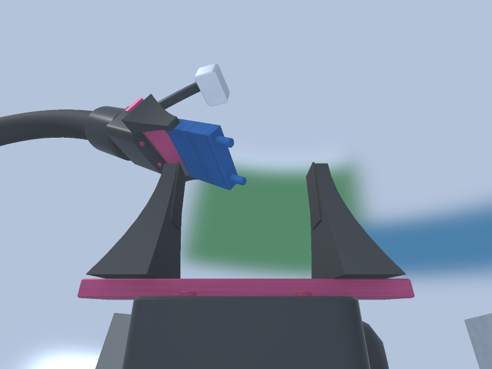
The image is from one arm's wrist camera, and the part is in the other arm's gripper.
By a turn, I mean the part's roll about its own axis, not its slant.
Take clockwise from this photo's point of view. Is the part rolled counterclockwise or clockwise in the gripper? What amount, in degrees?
Clockwise, 9°

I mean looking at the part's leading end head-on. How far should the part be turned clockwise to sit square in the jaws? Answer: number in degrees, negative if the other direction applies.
-9

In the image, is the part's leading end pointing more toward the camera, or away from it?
Toward

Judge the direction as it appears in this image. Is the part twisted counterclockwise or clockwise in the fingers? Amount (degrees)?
Clockwise, 9°

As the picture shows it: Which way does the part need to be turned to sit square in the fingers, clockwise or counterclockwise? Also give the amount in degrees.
Counterclockwise, 9°
